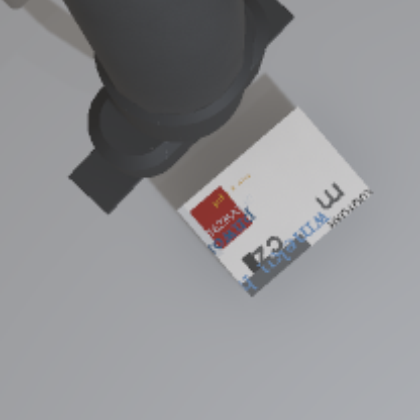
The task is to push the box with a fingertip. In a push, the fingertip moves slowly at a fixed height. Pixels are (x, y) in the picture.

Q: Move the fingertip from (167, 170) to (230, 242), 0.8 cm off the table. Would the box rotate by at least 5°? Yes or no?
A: Yes
